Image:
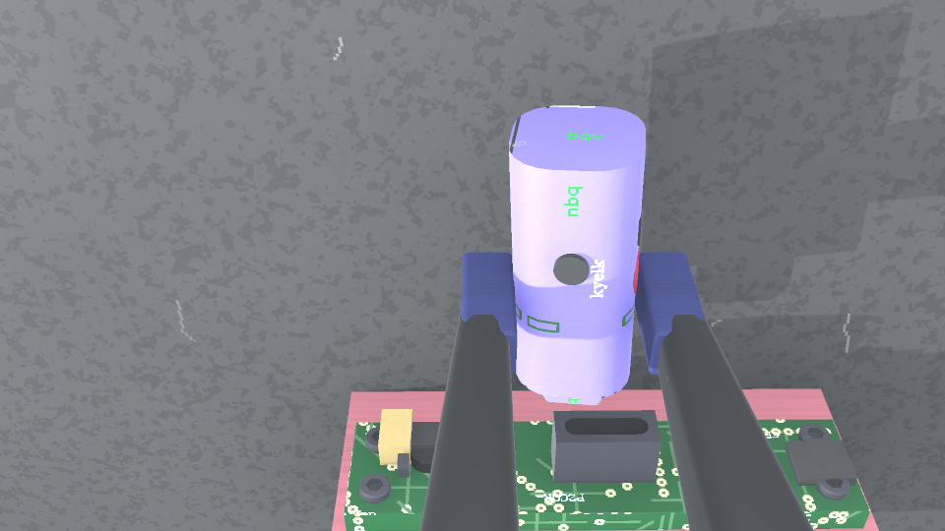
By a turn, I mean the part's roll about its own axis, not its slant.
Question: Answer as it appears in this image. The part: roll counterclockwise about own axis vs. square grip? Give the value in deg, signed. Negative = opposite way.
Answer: -9

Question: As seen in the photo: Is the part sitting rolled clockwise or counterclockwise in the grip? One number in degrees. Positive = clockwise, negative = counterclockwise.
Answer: 9

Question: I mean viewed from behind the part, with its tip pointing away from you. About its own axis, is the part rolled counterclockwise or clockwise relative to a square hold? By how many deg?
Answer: 9° clockwise

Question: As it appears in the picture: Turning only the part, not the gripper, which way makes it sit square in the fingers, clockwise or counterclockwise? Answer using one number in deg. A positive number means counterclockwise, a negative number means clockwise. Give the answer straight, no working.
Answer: 9
